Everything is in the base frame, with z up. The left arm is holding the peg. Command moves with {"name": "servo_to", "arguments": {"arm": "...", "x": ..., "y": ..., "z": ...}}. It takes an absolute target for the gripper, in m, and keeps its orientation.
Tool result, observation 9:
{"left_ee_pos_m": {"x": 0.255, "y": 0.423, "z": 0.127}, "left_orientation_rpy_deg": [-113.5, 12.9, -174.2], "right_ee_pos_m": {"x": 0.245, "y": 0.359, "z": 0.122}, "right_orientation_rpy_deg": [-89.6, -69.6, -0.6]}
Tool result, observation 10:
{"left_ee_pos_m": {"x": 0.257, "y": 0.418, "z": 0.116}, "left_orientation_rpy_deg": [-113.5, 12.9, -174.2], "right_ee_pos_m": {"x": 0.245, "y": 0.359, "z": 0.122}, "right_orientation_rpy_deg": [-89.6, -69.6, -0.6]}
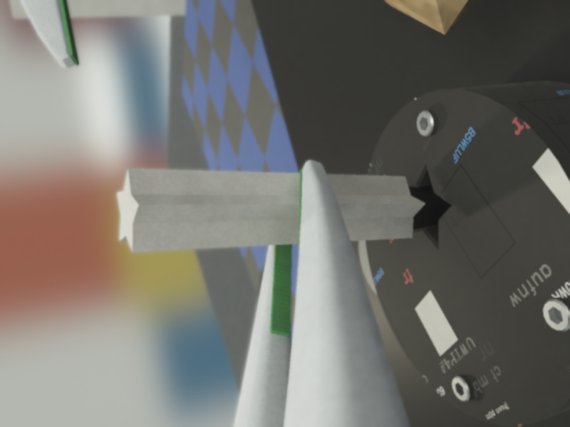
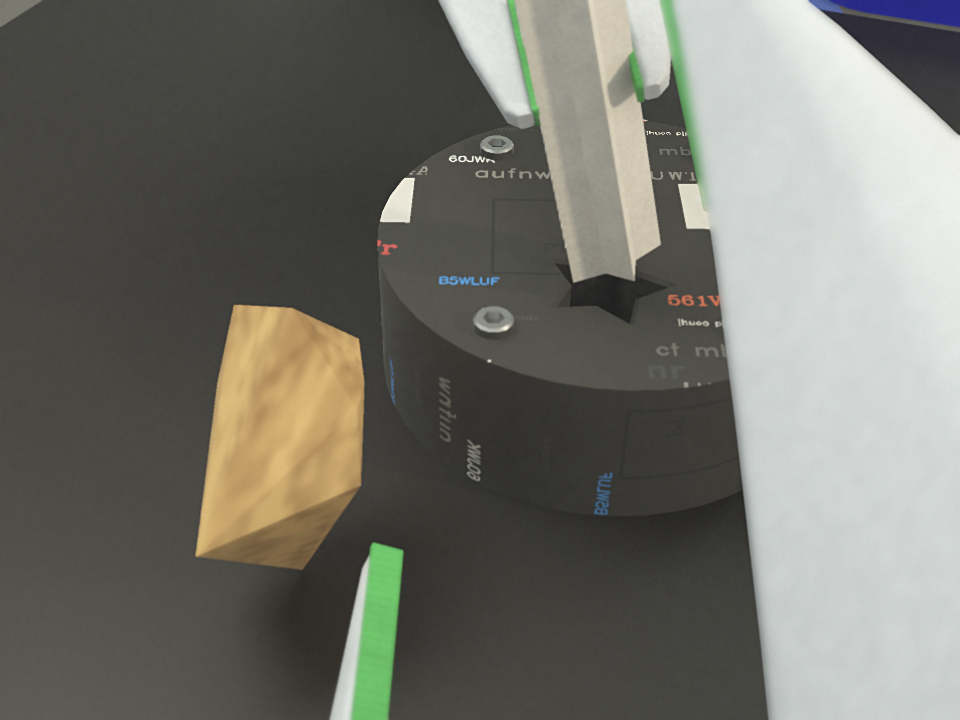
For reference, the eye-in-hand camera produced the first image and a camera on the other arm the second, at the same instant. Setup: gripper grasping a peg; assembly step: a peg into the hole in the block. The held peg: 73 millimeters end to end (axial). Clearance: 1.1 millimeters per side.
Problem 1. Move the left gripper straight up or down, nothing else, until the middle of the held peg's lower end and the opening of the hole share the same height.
{"name": "servo_to", "arguments": {"arm": "left", "x": 0.257, "y": 0.418, "z": 0.109}}
